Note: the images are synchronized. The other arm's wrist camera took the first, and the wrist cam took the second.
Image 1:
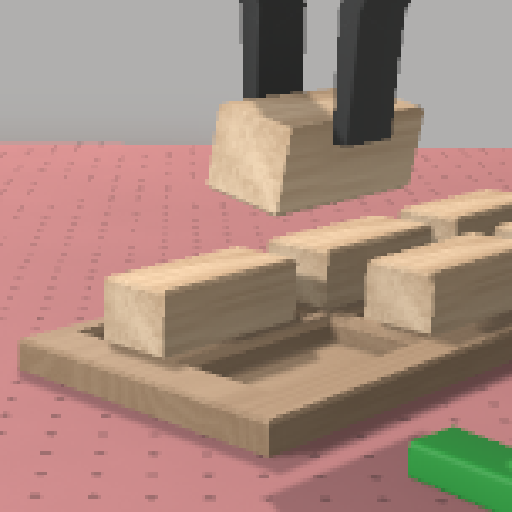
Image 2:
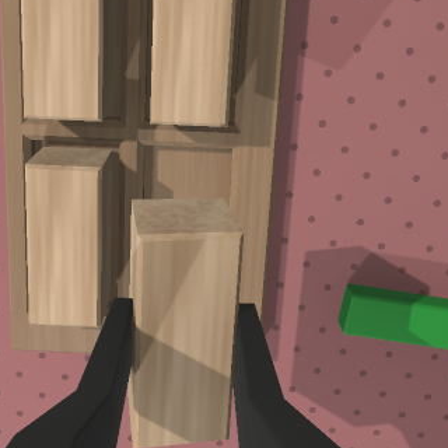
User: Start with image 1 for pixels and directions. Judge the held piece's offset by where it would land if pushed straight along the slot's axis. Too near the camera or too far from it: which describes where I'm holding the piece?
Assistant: Too far from it.
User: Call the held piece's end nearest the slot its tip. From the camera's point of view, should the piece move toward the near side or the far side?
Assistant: Toward the near side.
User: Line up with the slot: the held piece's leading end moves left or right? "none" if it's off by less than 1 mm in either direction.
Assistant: none
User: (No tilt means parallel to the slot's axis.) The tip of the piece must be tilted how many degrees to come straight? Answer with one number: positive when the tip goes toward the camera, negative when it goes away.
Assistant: +7°
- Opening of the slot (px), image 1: [305, 349]
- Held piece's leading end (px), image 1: [310, 188]
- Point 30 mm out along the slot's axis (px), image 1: [310, 228]
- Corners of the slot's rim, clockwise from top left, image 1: [186, 361], [332, 316], [417, 338], [273, 388]
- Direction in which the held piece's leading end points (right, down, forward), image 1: [-0.14, 0.90, 0.41]
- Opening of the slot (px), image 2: [184, 234]
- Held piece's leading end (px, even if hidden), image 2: [173, 294]
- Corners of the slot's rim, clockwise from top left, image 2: [143, 146], [233, 150], [222, 316], [139, 312]
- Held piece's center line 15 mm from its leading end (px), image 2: [183, 331]
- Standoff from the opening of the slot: 39.1 mm
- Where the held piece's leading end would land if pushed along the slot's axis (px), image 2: [179, 228]
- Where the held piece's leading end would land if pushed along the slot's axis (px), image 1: [304, 346]
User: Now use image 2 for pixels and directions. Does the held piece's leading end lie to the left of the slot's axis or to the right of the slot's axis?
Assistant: Left
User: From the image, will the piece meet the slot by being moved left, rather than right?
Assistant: No
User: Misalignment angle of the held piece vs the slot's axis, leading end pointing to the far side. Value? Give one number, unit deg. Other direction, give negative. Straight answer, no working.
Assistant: 0
